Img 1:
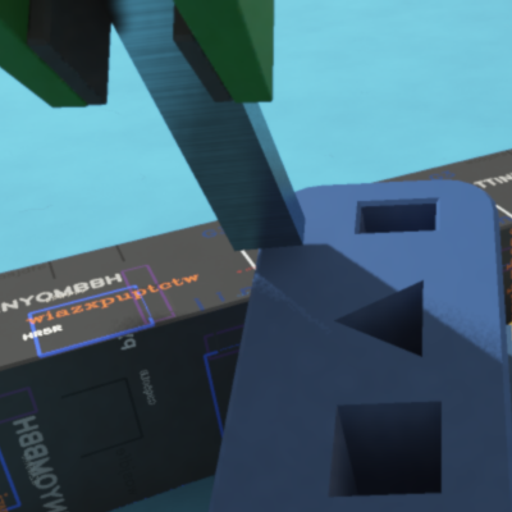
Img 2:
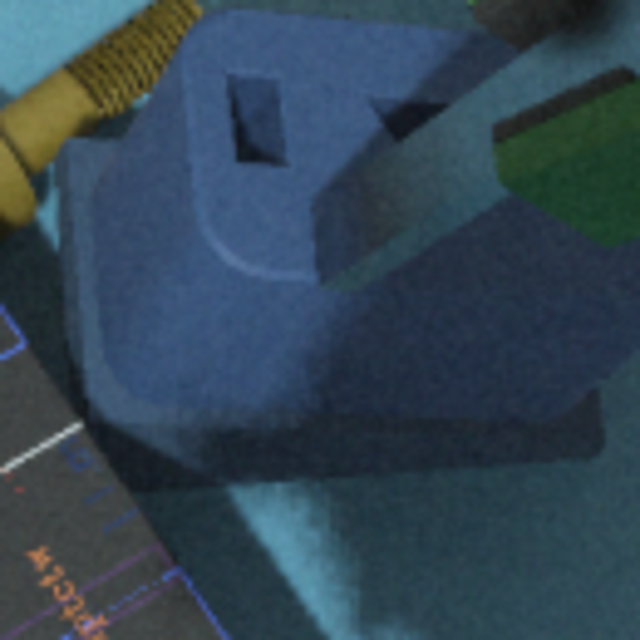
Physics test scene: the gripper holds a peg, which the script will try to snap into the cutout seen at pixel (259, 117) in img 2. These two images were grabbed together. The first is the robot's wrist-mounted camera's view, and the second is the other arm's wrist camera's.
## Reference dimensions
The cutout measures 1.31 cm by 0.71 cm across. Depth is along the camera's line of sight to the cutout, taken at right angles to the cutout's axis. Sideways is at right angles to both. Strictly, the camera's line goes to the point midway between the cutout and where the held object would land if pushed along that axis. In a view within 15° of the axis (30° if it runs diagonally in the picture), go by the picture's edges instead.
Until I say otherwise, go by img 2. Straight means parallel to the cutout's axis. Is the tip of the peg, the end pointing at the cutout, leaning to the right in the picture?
No

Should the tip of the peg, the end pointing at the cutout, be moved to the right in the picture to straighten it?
Yes

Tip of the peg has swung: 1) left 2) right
1

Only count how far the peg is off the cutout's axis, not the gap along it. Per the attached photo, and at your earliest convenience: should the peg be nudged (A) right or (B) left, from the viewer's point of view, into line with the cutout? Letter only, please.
B

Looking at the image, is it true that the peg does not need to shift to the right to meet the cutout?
Yes

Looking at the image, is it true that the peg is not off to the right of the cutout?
No

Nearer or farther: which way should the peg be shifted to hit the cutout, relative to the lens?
Farther

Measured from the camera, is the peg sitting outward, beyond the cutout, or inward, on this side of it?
Inward

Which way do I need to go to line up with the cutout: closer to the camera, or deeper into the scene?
Deeper into the scene.
